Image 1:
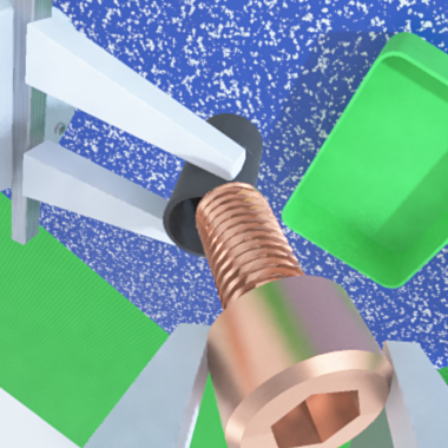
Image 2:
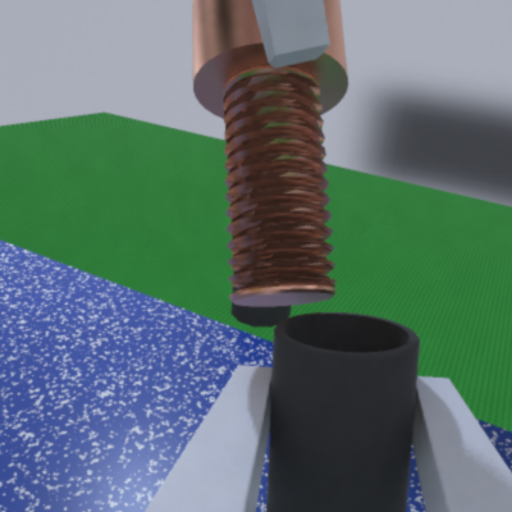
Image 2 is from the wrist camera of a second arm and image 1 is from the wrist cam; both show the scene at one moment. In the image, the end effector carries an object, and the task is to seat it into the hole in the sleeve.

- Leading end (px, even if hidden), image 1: [231, 211]
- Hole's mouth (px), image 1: [205, 227]
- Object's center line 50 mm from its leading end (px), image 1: [294, 364]
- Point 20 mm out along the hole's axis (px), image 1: [190, 277]
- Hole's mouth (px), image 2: [346, 330]
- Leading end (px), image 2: [283, 300]
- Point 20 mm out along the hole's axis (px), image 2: [353, 214]
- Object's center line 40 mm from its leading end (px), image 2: [272, 101]
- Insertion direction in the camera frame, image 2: [-0.05, 0.99, 0.13]
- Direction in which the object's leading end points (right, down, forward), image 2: [0.07, 0.97, -0.23]
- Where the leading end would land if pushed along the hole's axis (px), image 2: [283, 318]
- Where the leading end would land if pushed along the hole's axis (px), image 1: [232, 203]

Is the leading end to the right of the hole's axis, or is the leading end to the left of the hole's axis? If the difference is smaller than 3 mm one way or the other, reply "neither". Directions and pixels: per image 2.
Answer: Left

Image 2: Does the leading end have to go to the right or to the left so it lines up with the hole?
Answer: Right

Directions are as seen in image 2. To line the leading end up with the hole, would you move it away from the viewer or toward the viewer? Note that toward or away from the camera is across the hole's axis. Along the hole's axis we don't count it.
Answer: Toward

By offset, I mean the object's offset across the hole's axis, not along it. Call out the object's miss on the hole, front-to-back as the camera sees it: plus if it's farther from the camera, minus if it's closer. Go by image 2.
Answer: +5.1 mm

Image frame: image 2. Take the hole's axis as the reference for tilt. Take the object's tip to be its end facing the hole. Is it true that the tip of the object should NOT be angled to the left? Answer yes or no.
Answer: no

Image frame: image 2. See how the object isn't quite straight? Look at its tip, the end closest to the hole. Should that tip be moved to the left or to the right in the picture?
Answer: Left

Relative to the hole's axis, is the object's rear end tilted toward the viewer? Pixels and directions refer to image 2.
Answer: No

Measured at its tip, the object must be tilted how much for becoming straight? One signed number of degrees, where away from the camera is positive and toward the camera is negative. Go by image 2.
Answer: +20.8°
